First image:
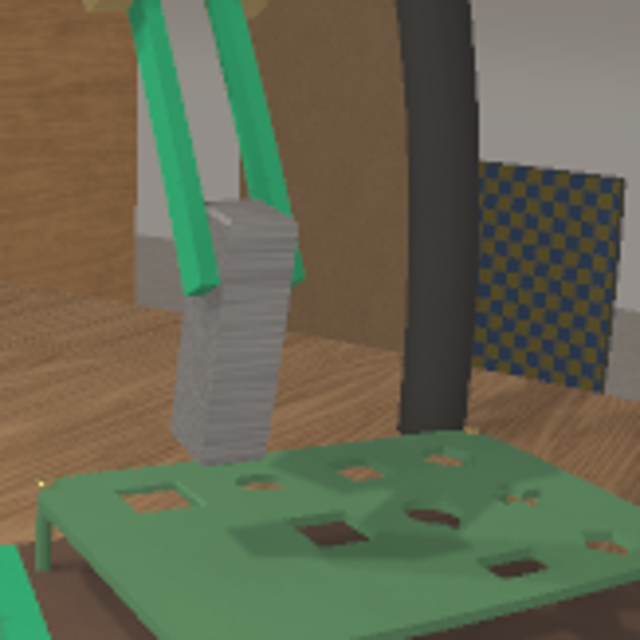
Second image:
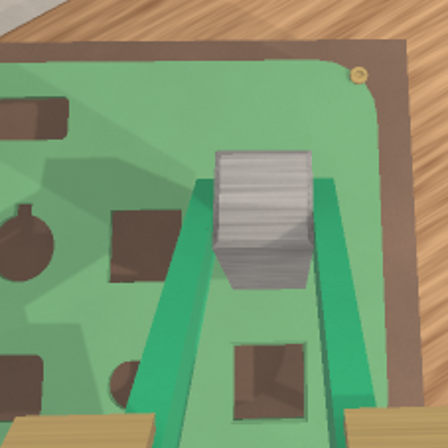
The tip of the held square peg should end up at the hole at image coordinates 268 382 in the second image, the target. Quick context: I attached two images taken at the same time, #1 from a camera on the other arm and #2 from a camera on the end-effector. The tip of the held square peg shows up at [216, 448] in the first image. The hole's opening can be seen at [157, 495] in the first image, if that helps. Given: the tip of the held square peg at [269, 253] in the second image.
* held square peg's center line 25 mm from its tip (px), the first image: [228, 360]
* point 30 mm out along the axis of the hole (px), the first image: [162, 398]
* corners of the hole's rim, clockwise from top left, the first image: [113, 487], [173, 480], [203, 503], [140, 511]
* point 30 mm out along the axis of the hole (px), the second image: [265, 400]
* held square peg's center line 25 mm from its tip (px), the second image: [267, 235]
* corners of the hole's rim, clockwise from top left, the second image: [233, 345], [303, 344], [304, 419], [233, 420]
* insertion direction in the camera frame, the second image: [-0.03, 0.24, 0.97]
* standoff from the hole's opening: 26 mm
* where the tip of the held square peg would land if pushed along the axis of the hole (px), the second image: [271, 254]
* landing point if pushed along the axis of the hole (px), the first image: [209, 542]
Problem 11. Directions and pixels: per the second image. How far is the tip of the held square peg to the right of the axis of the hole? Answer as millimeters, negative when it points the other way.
0
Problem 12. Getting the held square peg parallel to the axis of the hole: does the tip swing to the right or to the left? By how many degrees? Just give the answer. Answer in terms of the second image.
0°
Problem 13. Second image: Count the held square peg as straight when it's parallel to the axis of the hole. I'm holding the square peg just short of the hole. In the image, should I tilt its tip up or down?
Up
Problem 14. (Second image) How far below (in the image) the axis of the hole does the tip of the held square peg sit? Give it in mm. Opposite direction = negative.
-36
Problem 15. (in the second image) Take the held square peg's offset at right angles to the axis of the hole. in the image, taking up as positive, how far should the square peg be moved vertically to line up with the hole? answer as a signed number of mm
-36 mm
